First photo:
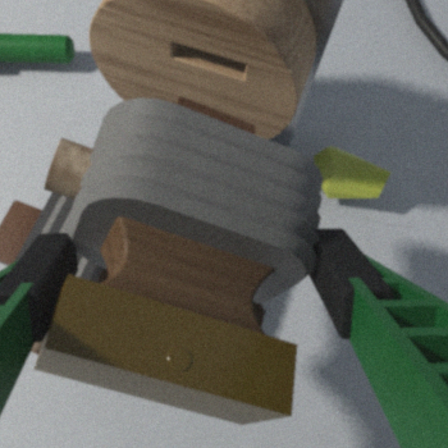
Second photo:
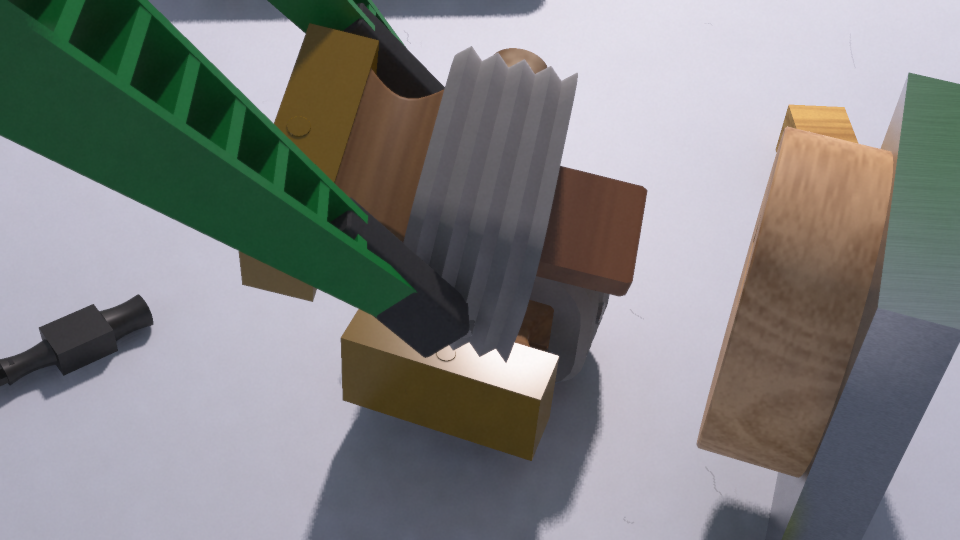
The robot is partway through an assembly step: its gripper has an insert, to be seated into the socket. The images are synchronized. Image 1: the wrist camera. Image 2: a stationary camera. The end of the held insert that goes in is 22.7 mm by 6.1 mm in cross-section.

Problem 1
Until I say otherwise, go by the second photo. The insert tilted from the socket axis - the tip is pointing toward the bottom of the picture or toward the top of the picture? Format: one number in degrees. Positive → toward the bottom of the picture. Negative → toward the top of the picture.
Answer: -1

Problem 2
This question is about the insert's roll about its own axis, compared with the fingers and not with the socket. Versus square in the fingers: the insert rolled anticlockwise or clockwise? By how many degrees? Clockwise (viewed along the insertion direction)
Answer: 21° clockwise

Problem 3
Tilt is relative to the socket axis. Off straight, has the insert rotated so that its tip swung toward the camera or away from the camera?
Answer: Away from the camera

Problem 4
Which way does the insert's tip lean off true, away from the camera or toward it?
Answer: Away

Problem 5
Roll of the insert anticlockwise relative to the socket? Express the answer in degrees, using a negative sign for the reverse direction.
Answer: -17

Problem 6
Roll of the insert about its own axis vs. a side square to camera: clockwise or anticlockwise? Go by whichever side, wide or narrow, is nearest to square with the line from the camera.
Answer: anticlockwise

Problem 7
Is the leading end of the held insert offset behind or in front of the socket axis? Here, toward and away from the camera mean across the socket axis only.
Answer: in front
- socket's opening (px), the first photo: (207, 61)
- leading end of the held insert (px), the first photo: (214, 117)
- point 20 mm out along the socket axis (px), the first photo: (184, 113)
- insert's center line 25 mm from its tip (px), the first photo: (198, 192)
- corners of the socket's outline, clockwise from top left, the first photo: (172, 42), (245, 65), (243, 79), (172, 57)
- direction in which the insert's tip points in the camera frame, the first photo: [0.19, -0.85, 0.49]
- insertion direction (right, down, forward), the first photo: [0.36, -0.86, 0.36]
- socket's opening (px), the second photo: (747, 264)
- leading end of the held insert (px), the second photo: (636, 242)
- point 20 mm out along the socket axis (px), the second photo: (653, 239)
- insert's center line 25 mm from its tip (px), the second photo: (515, 212)
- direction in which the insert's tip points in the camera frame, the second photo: [0.97, 0.24, 0.02]
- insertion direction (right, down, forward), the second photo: [0.95, 0.26, -0.19]
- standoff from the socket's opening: 22.3 mm
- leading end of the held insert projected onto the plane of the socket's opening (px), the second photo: (746, 271)
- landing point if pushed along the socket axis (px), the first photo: (240, 56)
